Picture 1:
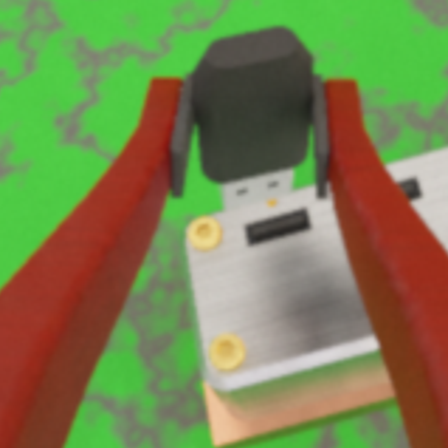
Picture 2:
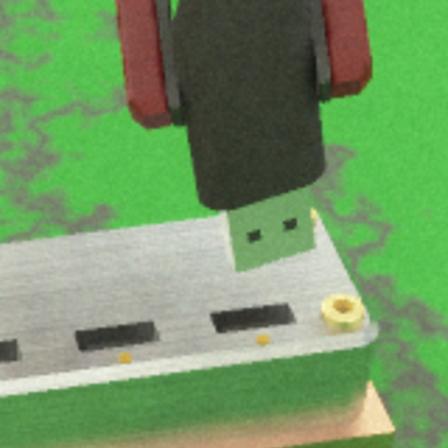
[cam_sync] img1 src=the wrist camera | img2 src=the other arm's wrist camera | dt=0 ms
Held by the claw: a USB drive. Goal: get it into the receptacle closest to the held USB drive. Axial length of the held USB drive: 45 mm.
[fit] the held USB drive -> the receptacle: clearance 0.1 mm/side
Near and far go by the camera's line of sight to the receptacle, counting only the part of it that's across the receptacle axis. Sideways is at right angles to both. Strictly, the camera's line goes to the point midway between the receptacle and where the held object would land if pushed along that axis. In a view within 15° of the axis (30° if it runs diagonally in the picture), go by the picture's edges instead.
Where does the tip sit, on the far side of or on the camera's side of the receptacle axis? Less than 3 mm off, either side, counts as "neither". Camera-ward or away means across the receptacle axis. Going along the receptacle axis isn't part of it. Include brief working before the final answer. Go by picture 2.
Picture 2: tip at (271, 253), receptacle at (252, 318)
Picture 1: tip at (255, 191), receptacle at (277, 227)
Let g be the gap along the axis, d the offset away from picture 2's camera, and s the offset to the right in picture 2
s ≈ 1.5 mm
In picture 2 it looks 9.4 mm out along the axis: 0.76 g + 0.65 d = 9.4
In picture 1 it looks 7.0 mm out along the axis: 0.49 g - 0.75 d + 0.44 s = 7.0
Solving: g = 12.6 mm, d = -0.2 mm
=> neither
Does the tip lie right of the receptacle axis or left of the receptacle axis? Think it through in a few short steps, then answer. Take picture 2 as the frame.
Tip at (271, 253), receptacle at (252, 318)
Gap along the axis ≈ 12.6 mm
Pushed straight in, it lands at (262, 320)
Its miss has a component of 10.1 px right
Scale that way ≈ 6.82 px/mm
Offset = 10.1 / 6.82 = 1.5 mm
=> right
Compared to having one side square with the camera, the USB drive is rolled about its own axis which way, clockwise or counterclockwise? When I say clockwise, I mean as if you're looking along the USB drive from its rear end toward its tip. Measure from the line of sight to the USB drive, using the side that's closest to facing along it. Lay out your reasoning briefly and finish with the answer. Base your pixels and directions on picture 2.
Across its tip, its midline runs from (231, 266) to (311, 240)
Square to the camera, that would run from (229, 260) to (313, 247)
So it's rolled about 15° counterclockwise
=> counterclockwise
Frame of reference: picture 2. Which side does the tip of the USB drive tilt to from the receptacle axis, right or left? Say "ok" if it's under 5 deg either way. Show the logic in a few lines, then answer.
Tip at (271, 253)
30 mm back along its center line: (246, 73)
If it were straight, that would be at (294, 73)
The difference has a component of 47.5 px left
At about 7.73 px/mm, that's 47.5 / 7.73 = 6.1 mm
Its rear end leans asin(6.1 / 30) = 12° that way, so its tip points right
=> right
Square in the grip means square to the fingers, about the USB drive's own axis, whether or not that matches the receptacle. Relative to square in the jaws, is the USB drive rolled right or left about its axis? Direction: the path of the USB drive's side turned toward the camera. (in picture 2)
right
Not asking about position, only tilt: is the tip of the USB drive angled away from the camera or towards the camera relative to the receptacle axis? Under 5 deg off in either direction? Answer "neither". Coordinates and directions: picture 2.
neither
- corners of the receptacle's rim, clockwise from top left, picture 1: (242, 224), (307, 206), (312, 229), (247, 247)
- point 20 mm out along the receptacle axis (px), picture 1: (254, 172)
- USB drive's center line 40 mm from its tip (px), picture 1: (252, 64)
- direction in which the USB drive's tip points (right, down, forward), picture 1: [-0.01, 0.56, 0.83]
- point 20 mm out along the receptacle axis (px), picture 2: (266, 210)
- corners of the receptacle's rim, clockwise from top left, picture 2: (208, 313), (287, 302), (297, 322), (217, 333)
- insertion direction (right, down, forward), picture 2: [0.02, 0.69, 0.72]
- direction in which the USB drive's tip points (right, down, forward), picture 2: [0.22, 0.70, 0.67]
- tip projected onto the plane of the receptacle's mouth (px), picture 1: (269, 225)
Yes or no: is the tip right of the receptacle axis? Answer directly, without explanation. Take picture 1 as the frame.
no
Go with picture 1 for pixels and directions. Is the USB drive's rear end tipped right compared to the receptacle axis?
yes
